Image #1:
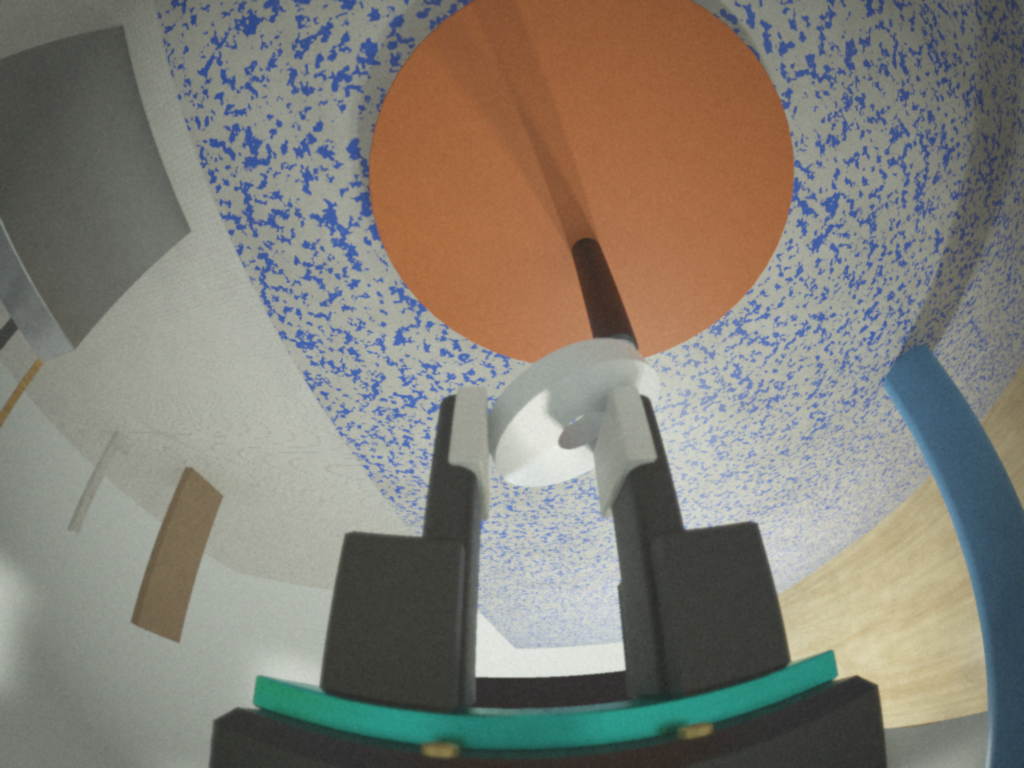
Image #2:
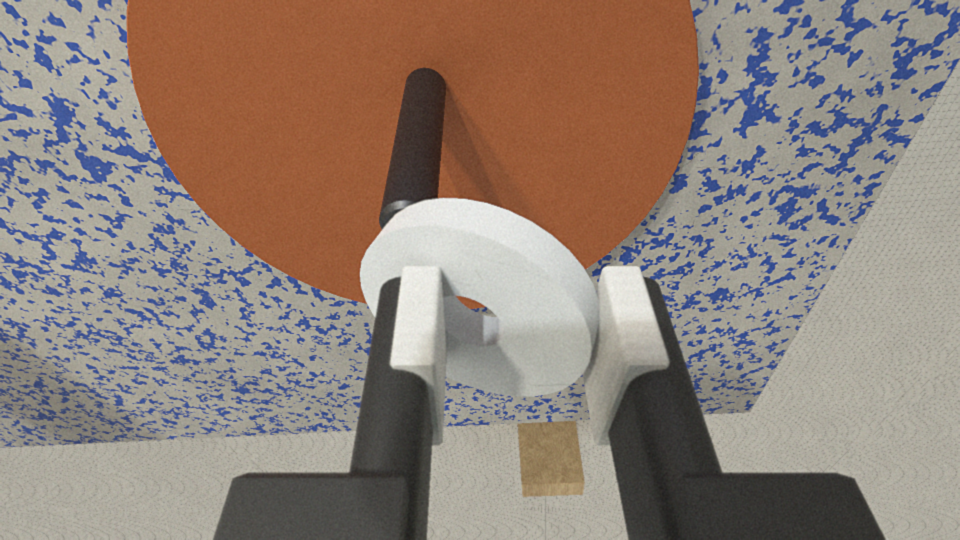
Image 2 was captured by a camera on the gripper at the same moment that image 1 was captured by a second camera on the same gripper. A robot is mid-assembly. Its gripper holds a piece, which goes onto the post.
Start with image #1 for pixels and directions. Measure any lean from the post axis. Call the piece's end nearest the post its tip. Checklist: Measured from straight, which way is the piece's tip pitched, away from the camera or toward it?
The tip is pitched 7° toward the camera.

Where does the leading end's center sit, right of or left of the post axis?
Left

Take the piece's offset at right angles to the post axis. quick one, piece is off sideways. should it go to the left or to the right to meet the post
to the right

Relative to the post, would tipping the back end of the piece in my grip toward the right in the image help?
No

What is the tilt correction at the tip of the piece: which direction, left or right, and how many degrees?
Right, 21°
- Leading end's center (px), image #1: [568, 409]
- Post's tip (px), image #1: [618, 353]
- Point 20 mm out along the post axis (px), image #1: [633, 407]
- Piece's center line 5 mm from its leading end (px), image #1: [578, 424]
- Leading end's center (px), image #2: [483, 292]
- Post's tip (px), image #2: [407, 226]
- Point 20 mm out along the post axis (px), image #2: [397, 298]
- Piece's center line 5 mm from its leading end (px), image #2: [473, 312]
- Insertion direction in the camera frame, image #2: [0.00, -0.72, 0.69]
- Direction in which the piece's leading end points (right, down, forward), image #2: [0.37, -0.67, 0.65]
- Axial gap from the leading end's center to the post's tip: 20 mm
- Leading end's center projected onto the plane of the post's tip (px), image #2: [482, 222]
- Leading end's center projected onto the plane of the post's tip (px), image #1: [561, 355]
